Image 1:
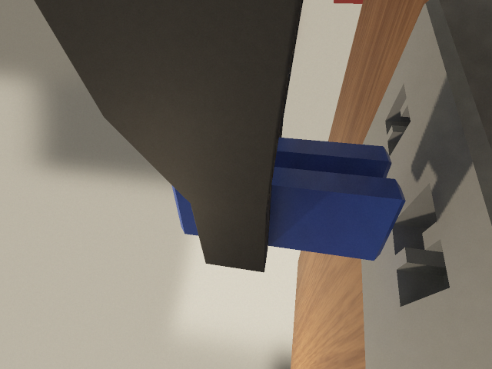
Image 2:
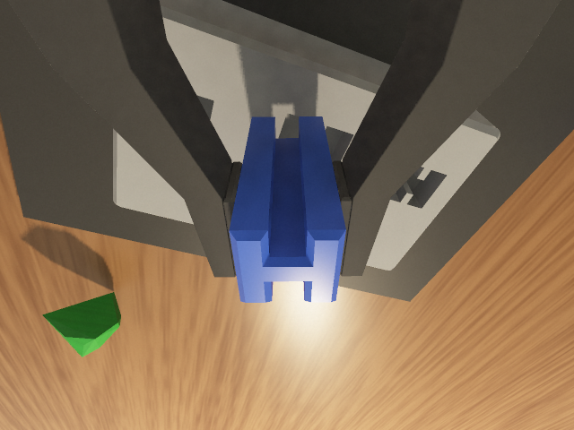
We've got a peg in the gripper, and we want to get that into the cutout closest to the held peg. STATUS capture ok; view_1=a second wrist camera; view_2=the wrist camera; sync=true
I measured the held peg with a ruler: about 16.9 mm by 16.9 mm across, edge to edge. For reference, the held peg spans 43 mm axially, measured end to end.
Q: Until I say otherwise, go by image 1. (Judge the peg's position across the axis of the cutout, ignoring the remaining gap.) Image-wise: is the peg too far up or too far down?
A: Too far up
